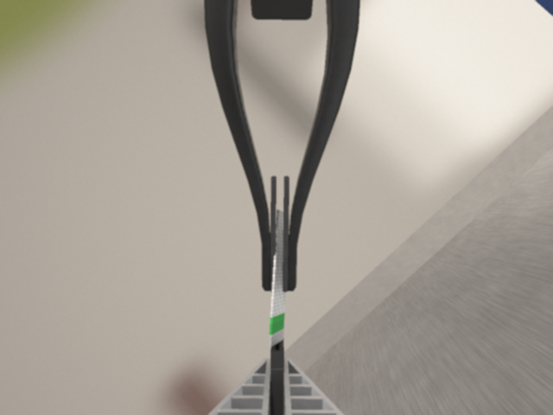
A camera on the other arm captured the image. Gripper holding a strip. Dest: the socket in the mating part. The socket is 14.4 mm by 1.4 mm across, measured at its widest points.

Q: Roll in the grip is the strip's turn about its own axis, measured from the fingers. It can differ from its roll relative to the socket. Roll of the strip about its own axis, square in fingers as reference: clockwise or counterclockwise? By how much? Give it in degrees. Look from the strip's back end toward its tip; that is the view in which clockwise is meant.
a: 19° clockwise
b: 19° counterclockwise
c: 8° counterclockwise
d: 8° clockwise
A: a
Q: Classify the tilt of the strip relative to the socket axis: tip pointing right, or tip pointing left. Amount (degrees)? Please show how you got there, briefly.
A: Tip at [276, 342]
30 mm back along its center line: [281, 259]
If it were straight, that would be at [277, 259]
The difference has a component of 4.0 px right
At about 2.71 px/mm, that's 4.0 / 2.71 = 1.5 mm
Its back end leans asin(1.5 / 30) = 3° that way, so its tip points left
Final answer: Left, 3°
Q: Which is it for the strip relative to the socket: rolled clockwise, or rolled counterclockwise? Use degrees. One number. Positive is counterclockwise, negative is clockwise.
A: -19
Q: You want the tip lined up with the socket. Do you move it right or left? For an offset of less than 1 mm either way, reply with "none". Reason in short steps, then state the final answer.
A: Tip at [276, 342], socket at [277, 343]
Gap along the axis ≈ 0.9 mm
Pushed straight in, it lands at [276, 345]
Its miss has a component of 1.2 px left
Scale that way ≈ 2.73 px/mm
Offset = 1.2 / 2.73 = 0.4 mm
Final answer: none
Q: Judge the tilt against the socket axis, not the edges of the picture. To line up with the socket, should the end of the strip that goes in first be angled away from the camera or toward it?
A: away
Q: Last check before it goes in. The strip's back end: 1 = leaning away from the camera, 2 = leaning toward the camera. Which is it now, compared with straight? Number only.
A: 1
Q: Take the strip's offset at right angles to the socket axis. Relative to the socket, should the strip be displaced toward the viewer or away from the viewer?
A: Away from the viewer
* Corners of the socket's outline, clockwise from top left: [275, 337], [279, 337], [279, 350], [275, 350]
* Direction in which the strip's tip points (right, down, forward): [-0.06, 0.99, -0.12]
